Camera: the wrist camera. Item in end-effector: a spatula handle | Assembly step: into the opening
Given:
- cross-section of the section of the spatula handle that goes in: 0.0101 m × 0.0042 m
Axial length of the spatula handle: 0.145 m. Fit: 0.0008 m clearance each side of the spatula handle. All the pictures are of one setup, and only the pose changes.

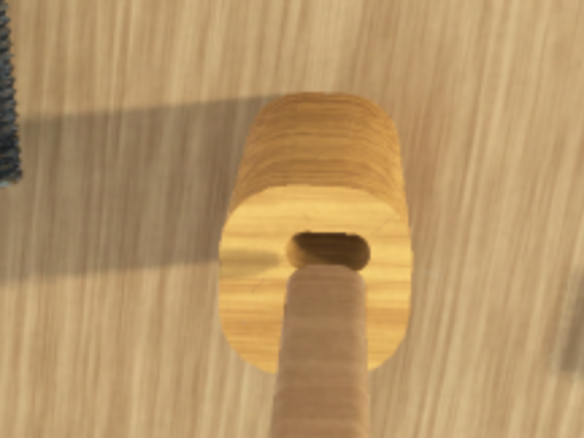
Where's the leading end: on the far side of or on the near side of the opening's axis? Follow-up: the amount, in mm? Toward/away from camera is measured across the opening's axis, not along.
0 mm
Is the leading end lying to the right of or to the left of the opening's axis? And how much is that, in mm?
0 mm
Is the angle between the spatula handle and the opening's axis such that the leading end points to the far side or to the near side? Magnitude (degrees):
0°

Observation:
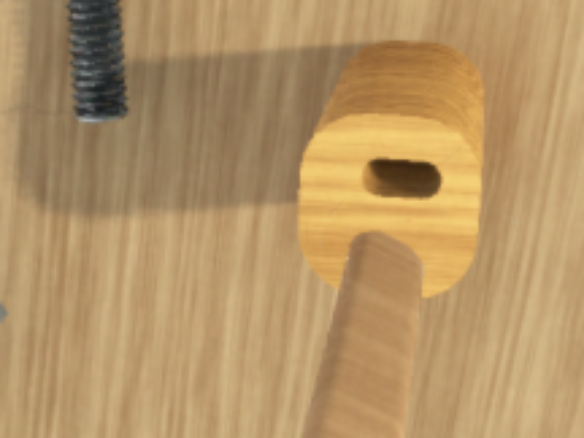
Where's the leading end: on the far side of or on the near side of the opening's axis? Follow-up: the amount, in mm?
Far side, 2 mm
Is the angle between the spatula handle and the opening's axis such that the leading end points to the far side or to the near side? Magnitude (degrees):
Near side, 3°

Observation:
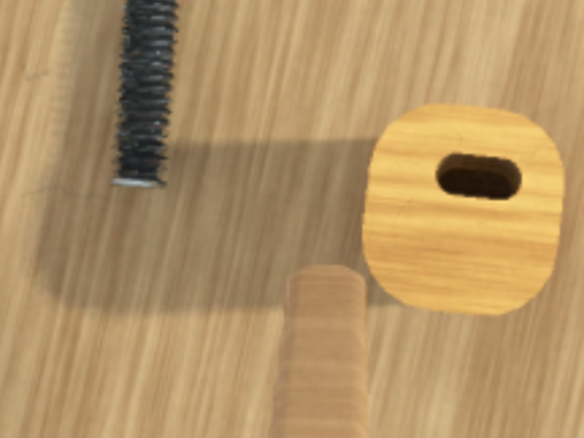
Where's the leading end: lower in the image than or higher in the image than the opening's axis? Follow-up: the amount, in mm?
Lower, 13 mm
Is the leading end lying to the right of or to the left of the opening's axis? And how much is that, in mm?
Left, 20 mm
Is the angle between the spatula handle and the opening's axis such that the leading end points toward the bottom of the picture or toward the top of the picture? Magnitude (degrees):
Up, 21°
